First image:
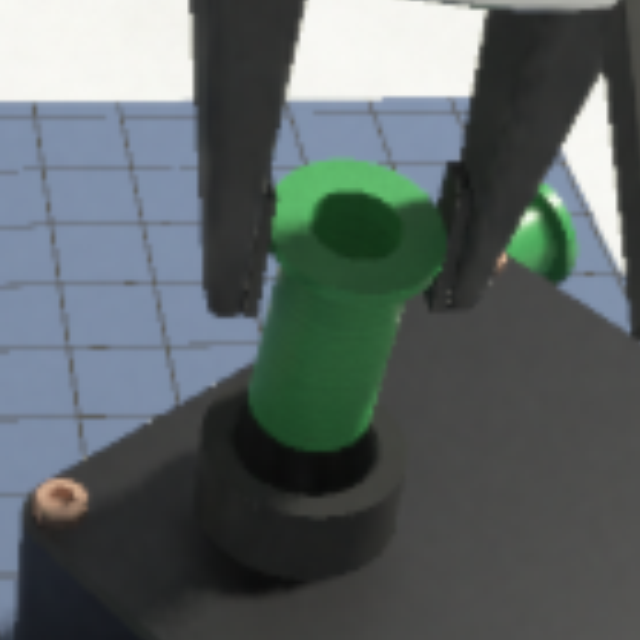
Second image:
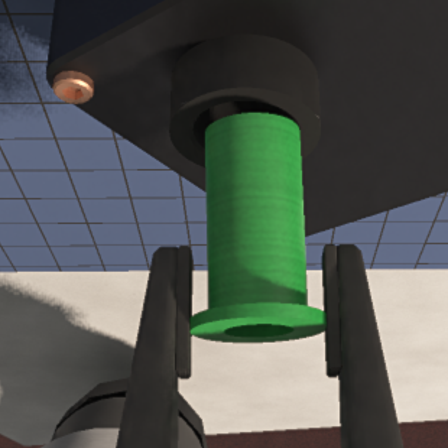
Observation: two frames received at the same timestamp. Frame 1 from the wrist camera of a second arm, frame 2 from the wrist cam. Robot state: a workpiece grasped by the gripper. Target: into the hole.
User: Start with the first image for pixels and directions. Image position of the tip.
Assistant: [309, 400]
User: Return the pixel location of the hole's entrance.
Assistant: [304, 441]
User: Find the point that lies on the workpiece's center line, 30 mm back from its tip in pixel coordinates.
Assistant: [352, 240]
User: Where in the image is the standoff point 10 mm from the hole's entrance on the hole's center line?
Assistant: [313, 380]
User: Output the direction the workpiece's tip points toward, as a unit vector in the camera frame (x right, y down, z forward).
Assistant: [-0.09, 0.73, 0.68]
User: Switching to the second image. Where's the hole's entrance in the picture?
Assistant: [245, 134]
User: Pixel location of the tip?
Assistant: [252, 133]
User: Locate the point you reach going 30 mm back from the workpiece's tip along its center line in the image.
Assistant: [258, 314]
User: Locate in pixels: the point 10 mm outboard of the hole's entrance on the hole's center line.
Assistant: [245, 185]
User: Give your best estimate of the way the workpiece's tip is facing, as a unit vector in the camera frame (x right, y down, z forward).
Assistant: [-0.03, -0.96, 0.27]
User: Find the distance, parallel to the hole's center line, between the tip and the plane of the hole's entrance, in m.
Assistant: 0.0028 m
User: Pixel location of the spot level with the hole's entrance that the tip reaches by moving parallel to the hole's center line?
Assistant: [252, 119]
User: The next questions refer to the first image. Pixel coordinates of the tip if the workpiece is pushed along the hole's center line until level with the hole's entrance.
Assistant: [307, 417]
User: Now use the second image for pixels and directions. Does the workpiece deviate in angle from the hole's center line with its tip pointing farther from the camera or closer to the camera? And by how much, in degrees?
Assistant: closer, 9.9°
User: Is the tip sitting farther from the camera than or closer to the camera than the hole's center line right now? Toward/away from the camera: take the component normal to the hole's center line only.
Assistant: closer
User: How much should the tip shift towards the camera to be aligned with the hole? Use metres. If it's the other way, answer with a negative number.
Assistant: -0.0043
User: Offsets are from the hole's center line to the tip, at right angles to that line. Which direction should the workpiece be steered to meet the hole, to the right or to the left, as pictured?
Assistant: It should be steered to the left.
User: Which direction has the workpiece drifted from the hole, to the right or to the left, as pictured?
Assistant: It has drifted to the right.
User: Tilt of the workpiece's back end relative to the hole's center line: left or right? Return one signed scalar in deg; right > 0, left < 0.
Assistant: 1.3
